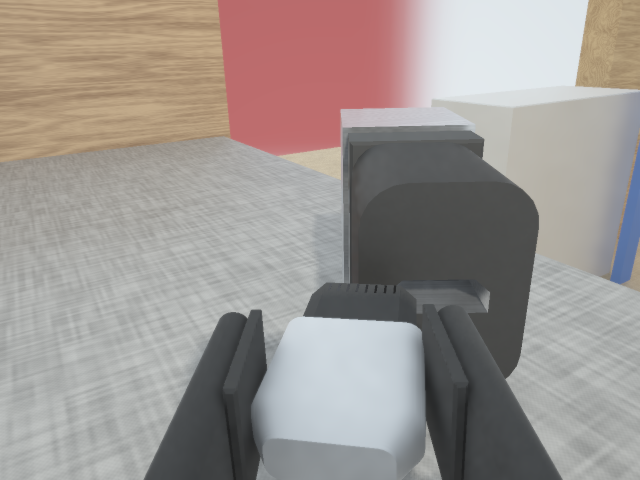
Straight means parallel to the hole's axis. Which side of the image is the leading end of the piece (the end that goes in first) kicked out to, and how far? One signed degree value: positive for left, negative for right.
-9°
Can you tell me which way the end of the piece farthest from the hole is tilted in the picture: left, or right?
Left
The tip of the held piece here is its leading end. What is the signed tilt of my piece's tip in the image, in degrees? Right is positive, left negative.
9°
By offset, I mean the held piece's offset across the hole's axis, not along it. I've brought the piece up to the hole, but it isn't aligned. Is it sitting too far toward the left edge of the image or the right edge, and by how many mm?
The left edge, 16 mm
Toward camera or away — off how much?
7 mm toward the camera.
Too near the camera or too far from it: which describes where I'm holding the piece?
Too near the camera.
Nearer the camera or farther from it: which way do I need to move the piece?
Farther from it.
